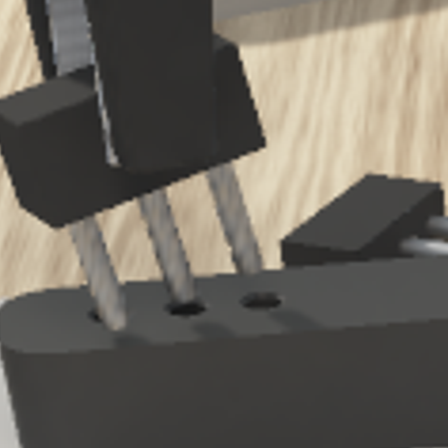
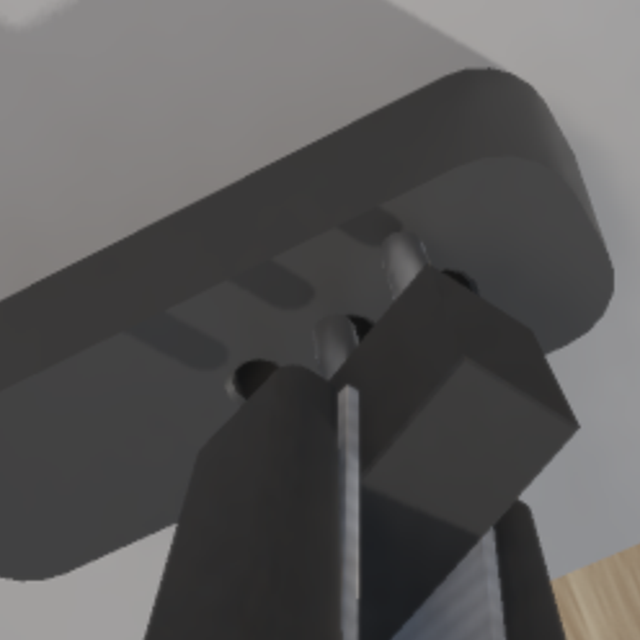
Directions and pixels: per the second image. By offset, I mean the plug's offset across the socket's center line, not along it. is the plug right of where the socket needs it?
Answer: no
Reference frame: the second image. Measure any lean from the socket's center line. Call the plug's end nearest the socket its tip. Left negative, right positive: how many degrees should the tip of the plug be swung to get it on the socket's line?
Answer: 7°
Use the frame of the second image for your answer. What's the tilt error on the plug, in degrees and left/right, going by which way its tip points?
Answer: 7° left
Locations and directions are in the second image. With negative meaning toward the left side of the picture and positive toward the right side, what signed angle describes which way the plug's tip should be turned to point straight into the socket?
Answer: +7°
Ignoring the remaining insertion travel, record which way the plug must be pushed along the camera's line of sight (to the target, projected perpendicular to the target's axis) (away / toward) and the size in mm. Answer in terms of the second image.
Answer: Away, 4 mm
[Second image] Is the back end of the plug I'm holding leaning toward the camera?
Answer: Yes.
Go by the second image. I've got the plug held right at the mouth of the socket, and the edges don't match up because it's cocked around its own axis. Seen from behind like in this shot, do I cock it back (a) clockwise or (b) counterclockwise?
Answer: a
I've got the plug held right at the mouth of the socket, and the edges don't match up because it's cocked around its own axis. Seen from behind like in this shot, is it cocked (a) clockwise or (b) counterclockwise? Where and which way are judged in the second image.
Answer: b
